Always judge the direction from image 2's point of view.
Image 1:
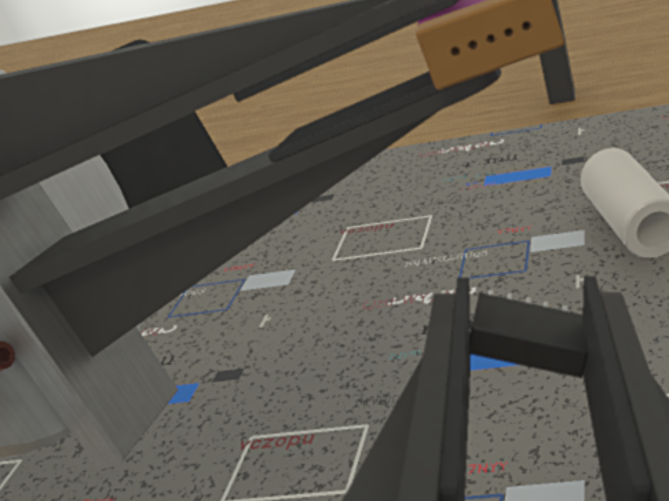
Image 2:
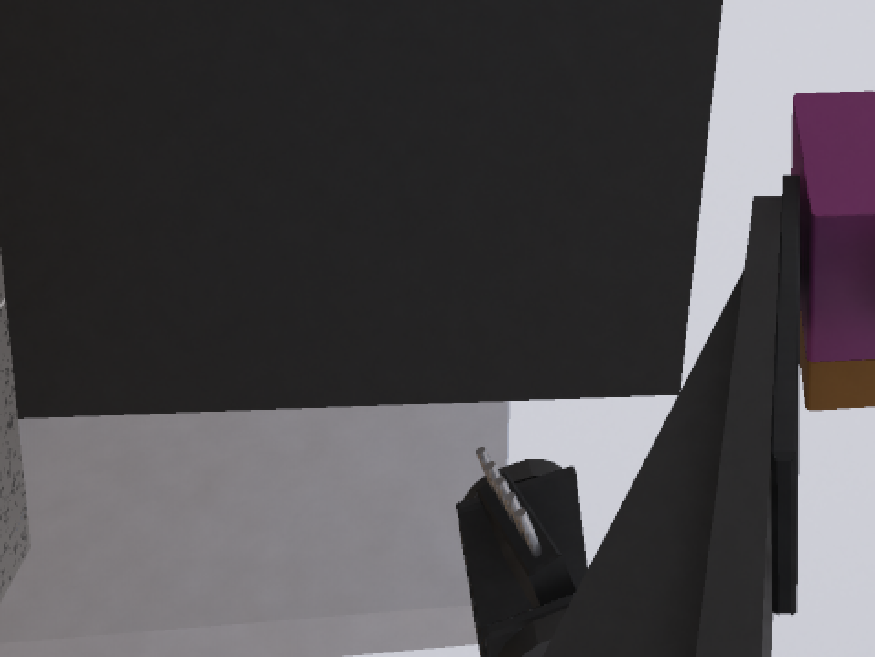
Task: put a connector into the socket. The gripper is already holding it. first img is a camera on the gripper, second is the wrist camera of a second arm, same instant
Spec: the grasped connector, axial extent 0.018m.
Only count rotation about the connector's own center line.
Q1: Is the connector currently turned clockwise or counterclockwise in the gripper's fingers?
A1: counterclockwise
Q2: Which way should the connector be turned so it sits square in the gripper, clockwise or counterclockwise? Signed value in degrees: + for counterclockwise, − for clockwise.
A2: -12
